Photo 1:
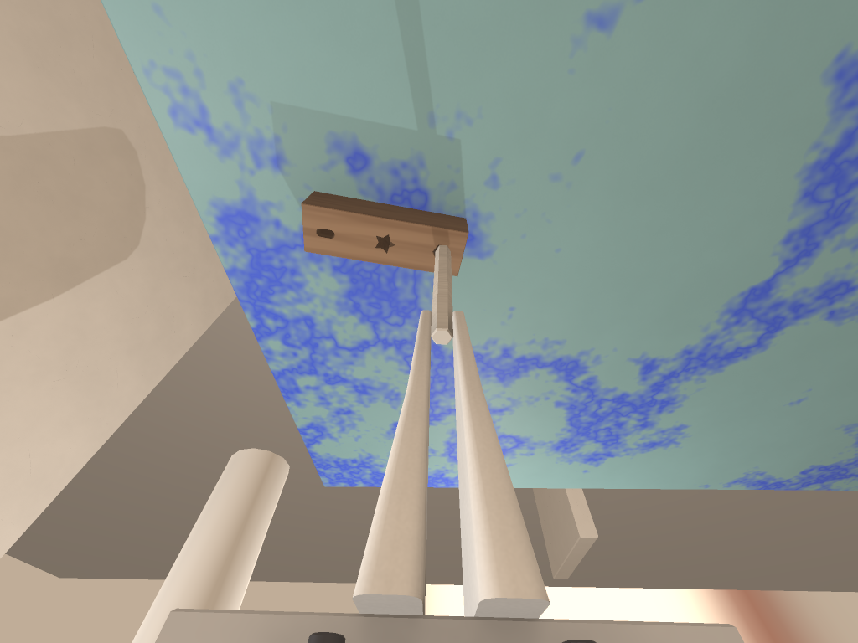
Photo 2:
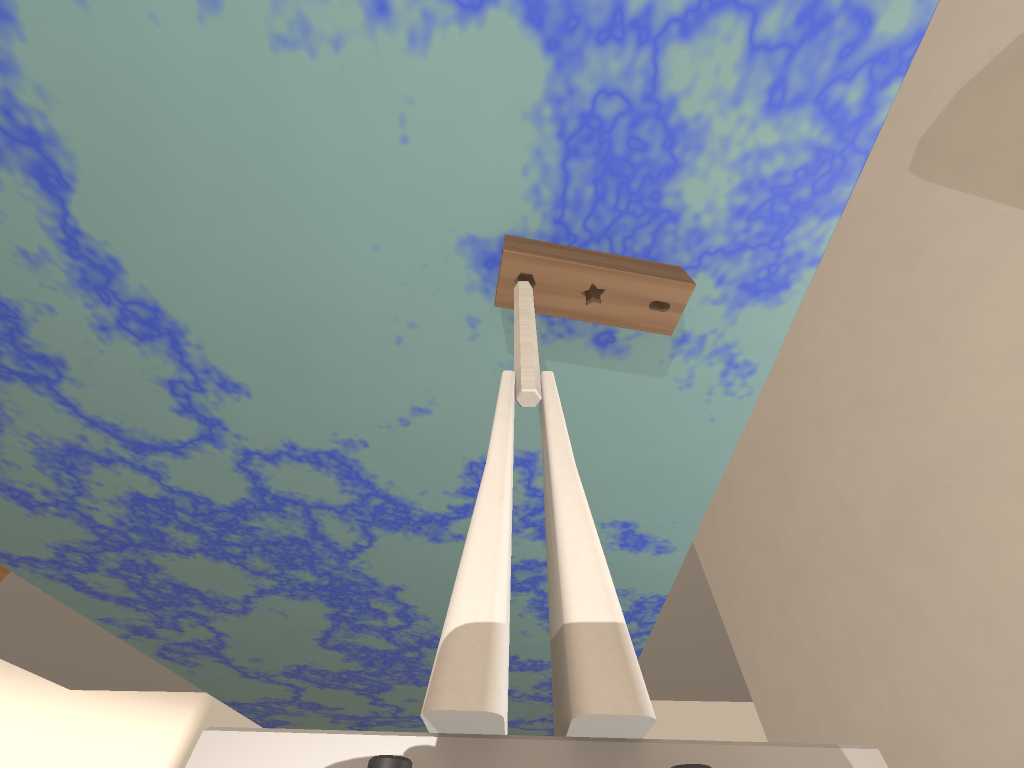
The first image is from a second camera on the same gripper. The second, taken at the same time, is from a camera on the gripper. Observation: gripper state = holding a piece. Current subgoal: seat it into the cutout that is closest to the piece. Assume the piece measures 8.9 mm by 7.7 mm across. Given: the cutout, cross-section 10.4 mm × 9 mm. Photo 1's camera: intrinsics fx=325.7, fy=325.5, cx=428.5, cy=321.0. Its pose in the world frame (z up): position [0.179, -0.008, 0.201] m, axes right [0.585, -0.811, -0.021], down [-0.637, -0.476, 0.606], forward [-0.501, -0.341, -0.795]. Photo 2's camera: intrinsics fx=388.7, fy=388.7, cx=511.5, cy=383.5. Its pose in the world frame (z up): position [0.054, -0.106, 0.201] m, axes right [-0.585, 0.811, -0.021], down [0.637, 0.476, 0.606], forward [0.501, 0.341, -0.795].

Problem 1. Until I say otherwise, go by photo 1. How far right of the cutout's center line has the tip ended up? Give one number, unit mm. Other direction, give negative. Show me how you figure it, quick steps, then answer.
Tip at x=443, y=251, cutout at x=441, y=253
Gap along the axis ≈ 1.4 mm
Pushed straight in, it lands at x=443, y=250
Its miss has a component of 1.4 px right
Scale that way ≈ 1.7 px/mm
Offset = 1.4 / 1.7 = 0.8 mm
Answer: 0.8
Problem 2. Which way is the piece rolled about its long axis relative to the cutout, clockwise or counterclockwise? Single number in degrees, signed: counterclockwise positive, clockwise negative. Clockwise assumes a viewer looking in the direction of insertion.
10
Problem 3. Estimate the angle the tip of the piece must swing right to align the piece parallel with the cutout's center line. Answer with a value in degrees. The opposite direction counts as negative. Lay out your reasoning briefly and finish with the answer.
Tip at x=443, y=251
50 mm back along its center line: x=442, y=295
If it were straight, that would be at x=444, y=298
The difference has a component of 1.9 px left
At about 2.18 px/mm, that's 1.9 / 2.18 = 0.9 mm
Its rear end leans asin(0.9 / 50) = 1° that way, so its tip points right
Answer: -1
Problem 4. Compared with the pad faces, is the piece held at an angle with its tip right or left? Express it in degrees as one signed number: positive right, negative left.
1
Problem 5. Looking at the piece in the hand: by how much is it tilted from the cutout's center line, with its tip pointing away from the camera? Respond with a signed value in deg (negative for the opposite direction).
2
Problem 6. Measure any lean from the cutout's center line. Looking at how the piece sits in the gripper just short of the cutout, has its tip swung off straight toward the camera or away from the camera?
Its tip has swung 2° away from the camera.
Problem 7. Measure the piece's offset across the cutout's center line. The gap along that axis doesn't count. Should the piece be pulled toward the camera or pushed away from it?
pushed
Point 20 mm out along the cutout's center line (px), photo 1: x=442, y=269
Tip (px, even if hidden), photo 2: x=523, y=287
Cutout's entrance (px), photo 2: x=524, y=283
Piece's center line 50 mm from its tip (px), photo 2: x=525, y=345
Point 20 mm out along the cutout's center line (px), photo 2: x=524, y=301
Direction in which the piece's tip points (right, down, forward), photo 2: [0.00, -0.63, 0.78]
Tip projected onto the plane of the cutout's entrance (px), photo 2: x=523, y=286
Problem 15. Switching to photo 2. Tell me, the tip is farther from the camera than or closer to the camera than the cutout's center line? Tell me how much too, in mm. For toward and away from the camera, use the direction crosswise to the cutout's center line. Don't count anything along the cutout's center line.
Farther, 1.8 mm
